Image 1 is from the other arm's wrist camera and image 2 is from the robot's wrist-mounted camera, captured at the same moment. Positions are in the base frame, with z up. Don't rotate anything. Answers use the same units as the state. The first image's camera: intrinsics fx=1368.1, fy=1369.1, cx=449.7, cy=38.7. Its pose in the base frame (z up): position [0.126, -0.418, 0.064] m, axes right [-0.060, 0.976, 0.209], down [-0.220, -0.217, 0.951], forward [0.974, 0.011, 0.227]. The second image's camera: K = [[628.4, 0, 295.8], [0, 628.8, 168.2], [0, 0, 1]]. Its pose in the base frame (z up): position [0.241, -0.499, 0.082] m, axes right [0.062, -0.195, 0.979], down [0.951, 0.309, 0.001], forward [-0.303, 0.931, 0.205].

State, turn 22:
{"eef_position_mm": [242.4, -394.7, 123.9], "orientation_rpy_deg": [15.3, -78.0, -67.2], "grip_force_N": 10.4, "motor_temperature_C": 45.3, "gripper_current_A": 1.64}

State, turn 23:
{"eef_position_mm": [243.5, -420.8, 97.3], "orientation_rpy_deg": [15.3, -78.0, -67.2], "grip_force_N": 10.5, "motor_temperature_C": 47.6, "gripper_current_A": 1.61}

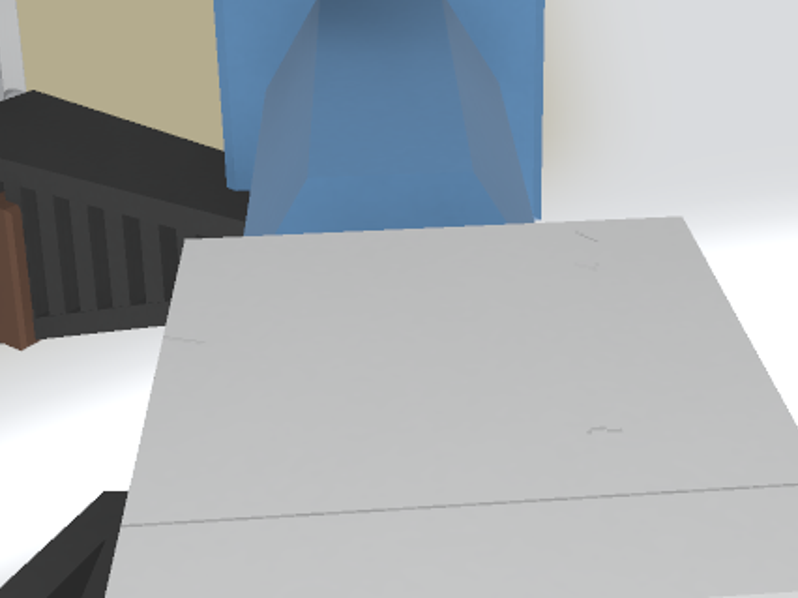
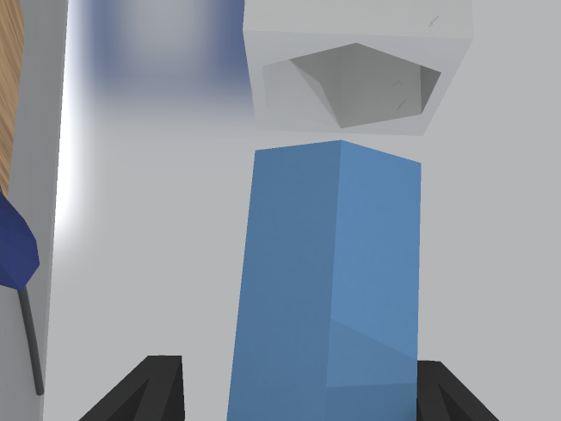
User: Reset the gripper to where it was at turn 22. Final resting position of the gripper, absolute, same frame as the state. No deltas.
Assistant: [242.4, -394.7, 123.9]
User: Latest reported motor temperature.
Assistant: 47.6 C
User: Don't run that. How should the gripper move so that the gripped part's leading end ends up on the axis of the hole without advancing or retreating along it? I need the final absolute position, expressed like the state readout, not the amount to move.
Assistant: [243.7, -418.8, 99.3]
